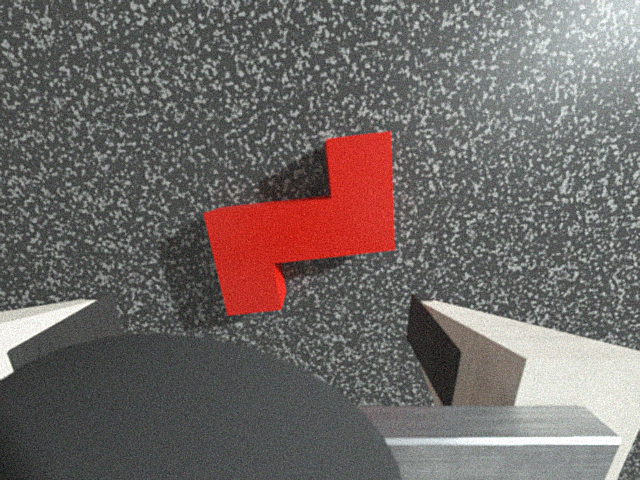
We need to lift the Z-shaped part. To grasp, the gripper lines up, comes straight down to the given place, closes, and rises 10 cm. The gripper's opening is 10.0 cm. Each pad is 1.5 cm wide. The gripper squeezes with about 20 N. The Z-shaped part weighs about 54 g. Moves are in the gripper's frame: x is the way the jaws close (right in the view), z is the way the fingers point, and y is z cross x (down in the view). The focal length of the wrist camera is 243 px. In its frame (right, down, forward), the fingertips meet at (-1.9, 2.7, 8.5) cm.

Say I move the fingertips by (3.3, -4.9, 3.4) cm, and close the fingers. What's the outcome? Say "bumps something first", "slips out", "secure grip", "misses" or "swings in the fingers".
secure grip

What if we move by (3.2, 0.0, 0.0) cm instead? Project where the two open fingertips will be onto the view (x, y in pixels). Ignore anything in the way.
(212, 316) and (497, 317)

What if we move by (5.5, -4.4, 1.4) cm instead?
(281, 184) and (556, 187)
